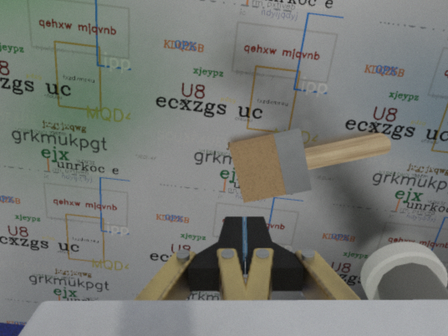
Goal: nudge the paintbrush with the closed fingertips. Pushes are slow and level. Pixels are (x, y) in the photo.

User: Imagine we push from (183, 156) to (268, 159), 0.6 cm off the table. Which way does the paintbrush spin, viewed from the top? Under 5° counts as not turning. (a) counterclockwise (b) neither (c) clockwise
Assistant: b
